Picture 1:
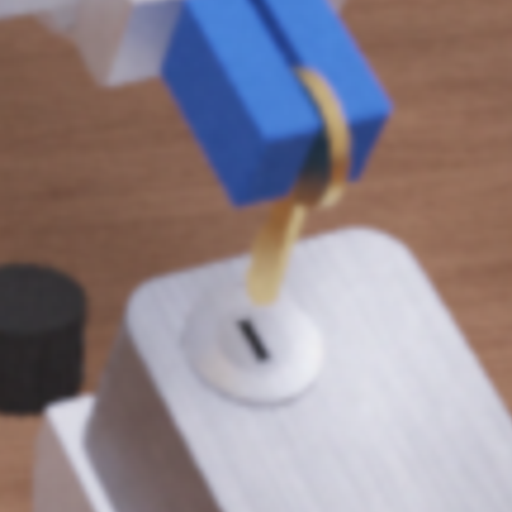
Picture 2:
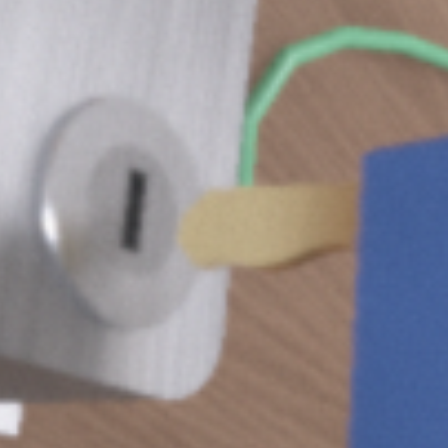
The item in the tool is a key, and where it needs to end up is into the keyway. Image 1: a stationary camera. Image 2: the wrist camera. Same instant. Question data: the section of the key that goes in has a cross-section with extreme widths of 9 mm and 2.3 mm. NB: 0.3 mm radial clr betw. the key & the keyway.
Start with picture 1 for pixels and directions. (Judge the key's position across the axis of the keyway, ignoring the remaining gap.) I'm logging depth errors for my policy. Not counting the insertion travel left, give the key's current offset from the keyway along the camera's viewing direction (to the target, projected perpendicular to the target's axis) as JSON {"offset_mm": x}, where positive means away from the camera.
{"offset_mm": 2.4}
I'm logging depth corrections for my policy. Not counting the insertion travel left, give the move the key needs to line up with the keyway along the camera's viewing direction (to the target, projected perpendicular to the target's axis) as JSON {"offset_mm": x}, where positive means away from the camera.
{"offset_mm": -2.4}
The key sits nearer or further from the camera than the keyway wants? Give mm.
Further, 2.4 mm.
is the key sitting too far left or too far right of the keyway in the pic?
too far left
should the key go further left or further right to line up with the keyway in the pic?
further right
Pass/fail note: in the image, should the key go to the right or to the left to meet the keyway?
To the right
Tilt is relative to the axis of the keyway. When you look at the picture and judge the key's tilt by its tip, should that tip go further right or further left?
The tip should go further left.
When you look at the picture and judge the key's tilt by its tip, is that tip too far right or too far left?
The tip is too far right.
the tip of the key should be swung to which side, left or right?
left
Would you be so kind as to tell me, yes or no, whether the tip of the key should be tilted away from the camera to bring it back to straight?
Yes
